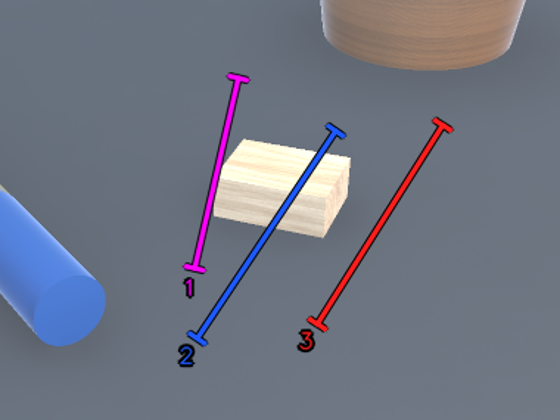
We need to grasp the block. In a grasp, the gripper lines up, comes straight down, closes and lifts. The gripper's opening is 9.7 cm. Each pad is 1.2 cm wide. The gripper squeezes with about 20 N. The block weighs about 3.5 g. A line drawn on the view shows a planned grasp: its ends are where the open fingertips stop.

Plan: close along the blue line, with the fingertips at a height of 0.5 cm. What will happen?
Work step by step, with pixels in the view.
Open fingertips: (197, 338) and (335, 130)
Way in: clear.
The fingers overlap it by 0.5 cm from their tips.
Width at the pads: 2.0 cm
Once gripped, the pads press on it head-on.
Weight: about 3.5 g
Center of mass: (282, 186), 0.4 cm horizontally from the middle of where it's gripped
The pads can hold that.
Answer: It's held firmly, and lifts cleanly.
